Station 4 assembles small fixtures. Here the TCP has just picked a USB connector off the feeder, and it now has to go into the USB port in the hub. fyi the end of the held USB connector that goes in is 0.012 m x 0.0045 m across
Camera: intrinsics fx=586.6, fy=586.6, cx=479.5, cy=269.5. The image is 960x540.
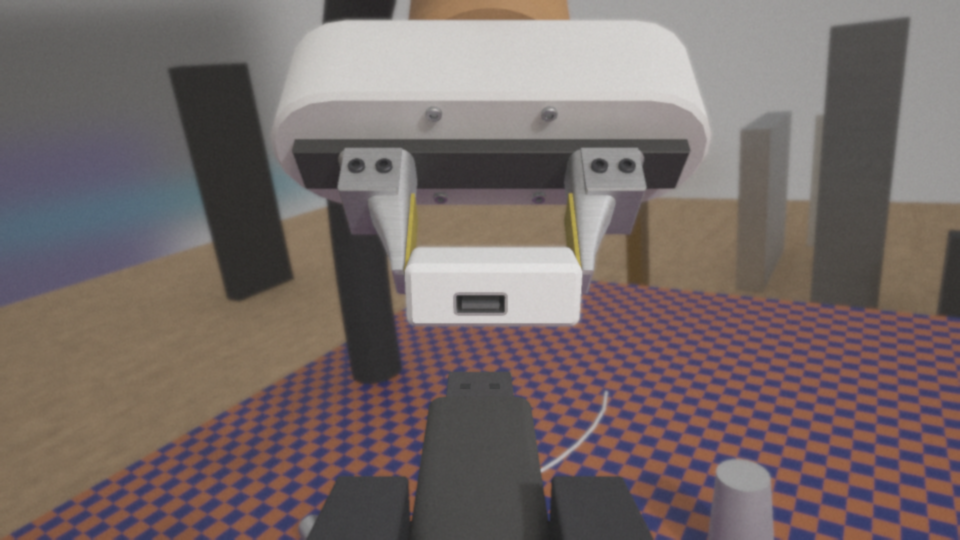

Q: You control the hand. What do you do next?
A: It's lined up and straight, so push it straight in.
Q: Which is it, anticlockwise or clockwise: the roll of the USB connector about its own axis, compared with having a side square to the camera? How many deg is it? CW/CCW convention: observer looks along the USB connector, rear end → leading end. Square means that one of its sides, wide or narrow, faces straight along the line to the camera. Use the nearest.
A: 0°
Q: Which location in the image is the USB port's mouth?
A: (480, 304)
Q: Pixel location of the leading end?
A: (479, 381)
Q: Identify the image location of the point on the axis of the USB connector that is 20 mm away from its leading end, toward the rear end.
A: (479, 444)
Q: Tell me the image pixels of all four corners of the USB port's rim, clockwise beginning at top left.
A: (455, 294), (505, 294), (505, 313), (456, 313)
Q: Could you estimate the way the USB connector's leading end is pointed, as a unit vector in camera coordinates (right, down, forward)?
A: [0.00, -0.32, 0.95]
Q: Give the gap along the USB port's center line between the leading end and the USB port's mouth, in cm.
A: 3.95
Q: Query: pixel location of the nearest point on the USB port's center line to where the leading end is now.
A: (480, 381)
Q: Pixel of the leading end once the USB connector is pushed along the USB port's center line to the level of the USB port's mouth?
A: (480, 303)
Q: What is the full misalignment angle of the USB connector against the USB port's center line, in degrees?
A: 0
